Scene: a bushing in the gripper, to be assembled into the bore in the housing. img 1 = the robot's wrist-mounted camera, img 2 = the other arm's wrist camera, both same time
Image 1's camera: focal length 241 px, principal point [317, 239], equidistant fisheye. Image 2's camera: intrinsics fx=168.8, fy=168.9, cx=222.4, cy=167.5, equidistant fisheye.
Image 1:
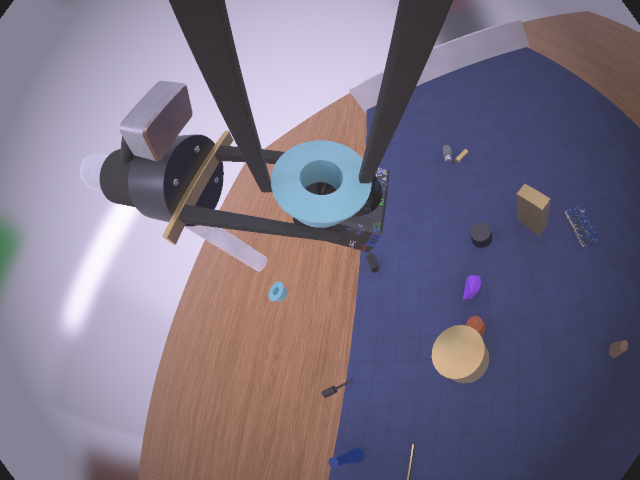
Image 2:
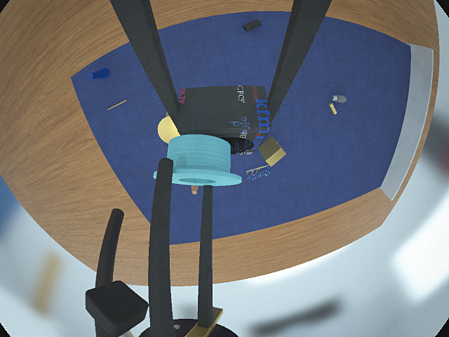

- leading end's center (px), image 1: [320, 197]
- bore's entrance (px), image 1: [350, 187]
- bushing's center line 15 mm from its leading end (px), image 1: [321, 183]
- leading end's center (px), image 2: [199, 146]
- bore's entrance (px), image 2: [224, 147]
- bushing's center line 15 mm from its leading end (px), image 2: [197, 171]
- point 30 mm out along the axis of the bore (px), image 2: [226, 191]
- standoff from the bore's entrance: 3.3 mm
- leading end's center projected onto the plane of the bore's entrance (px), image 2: [199, 141]
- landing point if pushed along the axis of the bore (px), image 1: [320, 200]
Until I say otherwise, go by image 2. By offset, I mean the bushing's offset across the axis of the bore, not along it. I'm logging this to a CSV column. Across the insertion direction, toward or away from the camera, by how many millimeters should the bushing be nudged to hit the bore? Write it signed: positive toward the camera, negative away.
-14.4
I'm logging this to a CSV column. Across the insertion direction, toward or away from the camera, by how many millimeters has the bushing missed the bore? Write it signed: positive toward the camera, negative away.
14.4
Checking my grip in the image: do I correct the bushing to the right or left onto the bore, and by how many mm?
Right, 15.7 mm
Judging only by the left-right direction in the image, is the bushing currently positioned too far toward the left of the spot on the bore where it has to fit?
Yes
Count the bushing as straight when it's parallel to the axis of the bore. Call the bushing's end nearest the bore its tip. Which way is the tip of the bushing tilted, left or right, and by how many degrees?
Right, 4 degrees
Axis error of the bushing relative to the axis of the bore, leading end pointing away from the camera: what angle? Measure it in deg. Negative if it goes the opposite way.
+2
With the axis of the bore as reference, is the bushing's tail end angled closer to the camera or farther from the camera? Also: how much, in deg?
2° closer
